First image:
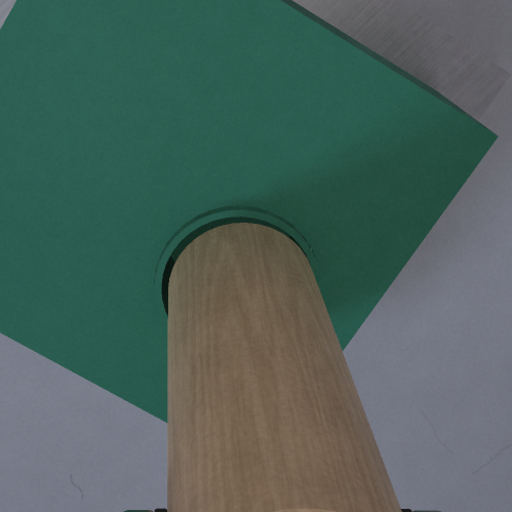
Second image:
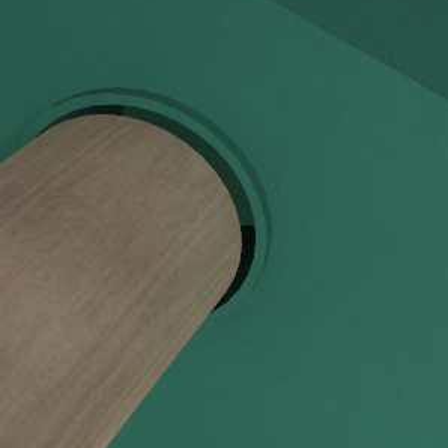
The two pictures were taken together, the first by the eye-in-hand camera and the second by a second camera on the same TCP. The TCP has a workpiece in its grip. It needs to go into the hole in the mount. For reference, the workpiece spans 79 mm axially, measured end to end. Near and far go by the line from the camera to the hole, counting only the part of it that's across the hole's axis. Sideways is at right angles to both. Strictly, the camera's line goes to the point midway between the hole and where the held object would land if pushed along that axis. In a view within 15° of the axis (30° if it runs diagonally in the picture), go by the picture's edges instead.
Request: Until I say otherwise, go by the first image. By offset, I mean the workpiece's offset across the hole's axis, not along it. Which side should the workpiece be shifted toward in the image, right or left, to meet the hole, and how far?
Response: Left, 0.6 mm

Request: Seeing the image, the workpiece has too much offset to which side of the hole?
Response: The right
